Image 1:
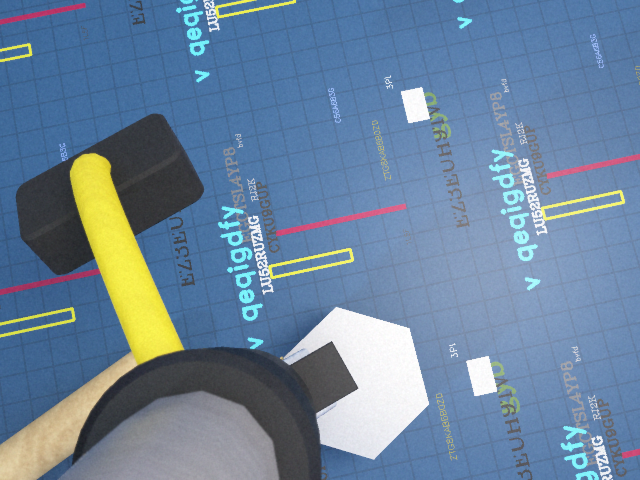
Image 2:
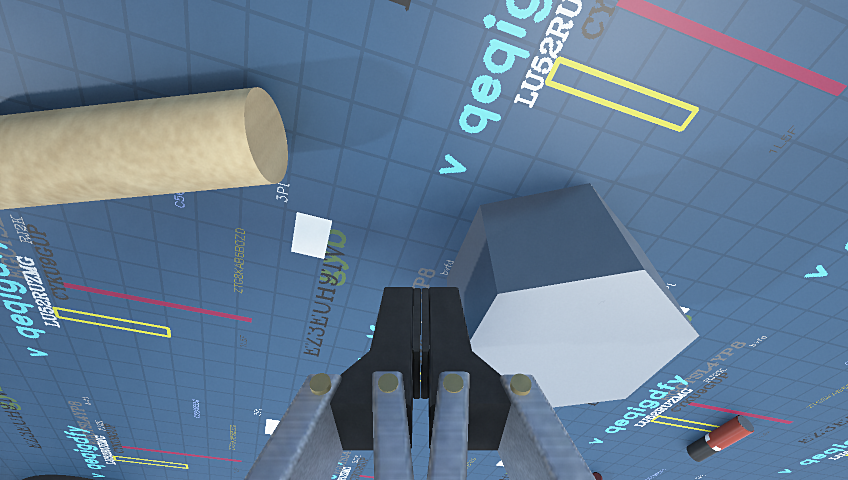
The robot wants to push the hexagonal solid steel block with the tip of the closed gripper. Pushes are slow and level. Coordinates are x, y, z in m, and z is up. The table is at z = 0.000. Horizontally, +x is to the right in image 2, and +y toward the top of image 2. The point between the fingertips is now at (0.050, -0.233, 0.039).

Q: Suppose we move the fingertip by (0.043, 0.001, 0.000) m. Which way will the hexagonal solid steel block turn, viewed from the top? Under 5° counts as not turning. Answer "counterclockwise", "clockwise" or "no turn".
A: clockwise

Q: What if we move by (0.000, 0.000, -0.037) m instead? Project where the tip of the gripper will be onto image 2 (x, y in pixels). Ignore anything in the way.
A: (421, 238)
